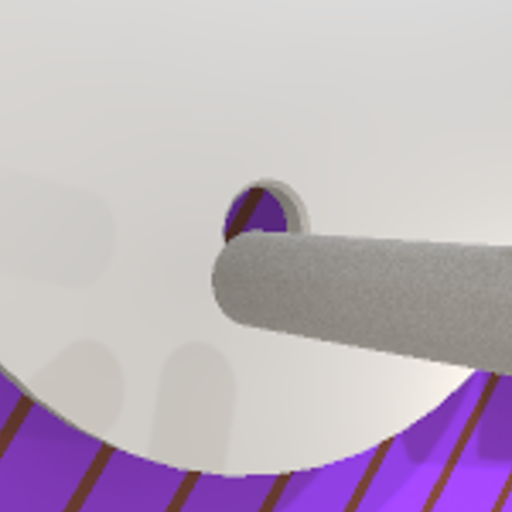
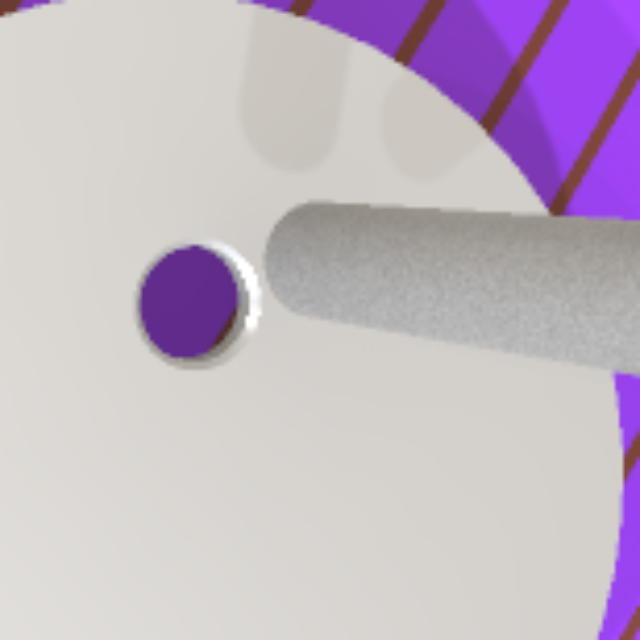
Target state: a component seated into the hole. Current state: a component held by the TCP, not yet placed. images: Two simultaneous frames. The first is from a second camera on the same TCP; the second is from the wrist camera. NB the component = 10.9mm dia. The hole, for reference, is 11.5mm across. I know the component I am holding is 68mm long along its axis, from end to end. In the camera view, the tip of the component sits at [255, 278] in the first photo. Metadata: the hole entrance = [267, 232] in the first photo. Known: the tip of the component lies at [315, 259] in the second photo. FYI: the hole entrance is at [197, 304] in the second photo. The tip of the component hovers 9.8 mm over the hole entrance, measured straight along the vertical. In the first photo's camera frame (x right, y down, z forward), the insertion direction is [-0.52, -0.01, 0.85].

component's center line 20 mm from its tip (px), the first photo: [348, 290]
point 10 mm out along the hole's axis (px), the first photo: [315, 235]
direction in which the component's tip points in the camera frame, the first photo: [-0.44, 0.00, 0.90]
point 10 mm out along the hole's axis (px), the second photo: [234, 313]
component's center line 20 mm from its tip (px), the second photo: [432, 273]
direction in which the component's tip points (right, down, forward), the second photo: [-0.44, 0.00, 0.90]
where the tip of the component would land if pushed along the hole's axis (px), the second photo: [276, 254]
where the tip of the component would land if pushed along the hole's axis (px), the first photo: [209, 273]
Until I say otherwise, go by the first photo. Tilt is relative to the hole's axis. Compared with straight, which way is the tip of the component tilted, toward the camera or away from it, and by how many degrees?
Away from the camera, 6°
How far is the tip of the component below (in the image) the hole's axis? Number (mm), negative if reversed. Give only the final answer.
+5.6
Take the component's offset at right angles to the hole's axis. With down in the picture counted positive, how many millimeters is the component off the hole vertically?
5.6 mm
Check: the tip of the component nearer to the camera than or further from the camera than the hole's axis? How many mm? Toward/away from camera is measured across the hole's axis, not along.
nearer, 7.7 mm
